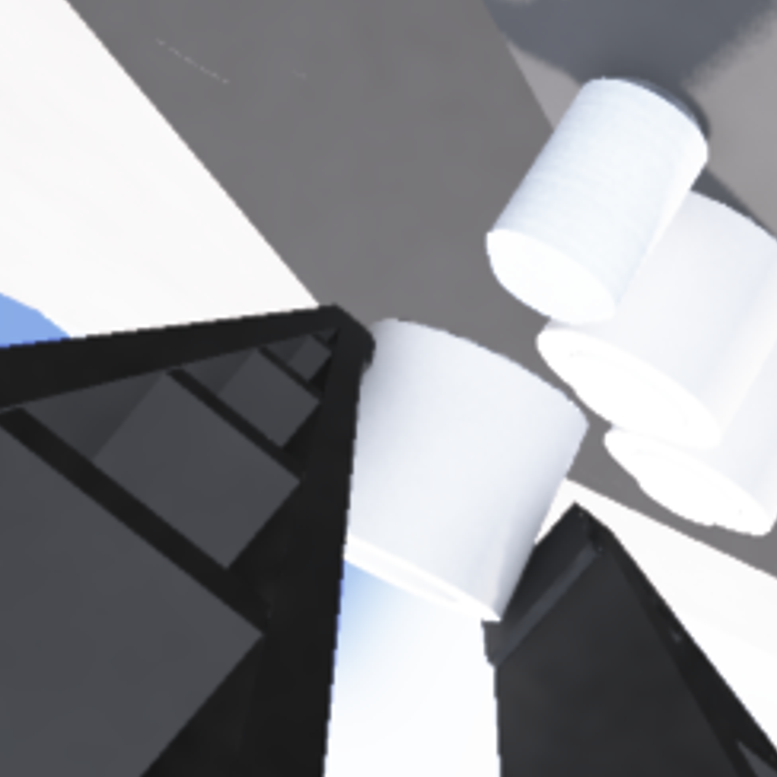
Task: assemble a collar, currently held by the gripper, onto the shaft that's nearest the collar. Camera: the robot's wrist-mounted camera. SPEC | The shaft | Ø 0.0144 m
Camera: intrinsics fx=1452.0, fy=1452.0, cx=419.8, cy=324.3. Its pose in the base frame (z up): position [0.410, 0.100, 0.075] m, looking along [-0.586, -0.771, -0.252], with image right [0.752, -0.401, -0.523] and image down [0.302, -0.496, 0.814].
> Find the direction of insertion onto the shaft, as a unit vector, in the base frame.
[0.00, 0.00, -1.00]

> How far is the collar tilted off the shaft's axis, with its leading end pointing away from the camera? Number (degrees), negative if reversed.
-0.4

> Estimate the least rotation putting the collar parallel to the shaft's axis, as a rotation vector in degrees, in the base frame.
[-4, -5, 0]

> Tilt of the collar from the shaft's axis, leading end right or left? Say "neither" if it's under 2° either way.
left

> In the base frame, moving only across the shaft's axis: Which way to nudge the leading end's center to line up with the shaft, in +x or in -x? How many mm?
+x, 0.9 mm

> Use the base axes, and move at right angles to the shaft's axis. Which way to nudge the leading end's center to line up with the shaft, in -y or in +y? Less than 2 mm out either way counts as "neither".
neither
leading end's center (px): (479, 376)
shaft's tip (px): (539, 292)
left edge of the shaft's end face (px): (494, 264)
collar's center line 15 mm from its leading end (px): (411, 517)
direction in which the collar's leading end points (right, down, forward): [0.43, -0.87, 0.25]
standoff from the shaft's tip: 10.2 mm
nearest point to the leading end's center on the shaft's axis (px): (485, 378)
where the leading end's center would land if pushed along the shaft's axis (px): (532, 290)
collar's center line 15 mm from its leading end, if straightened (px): (396, 508)
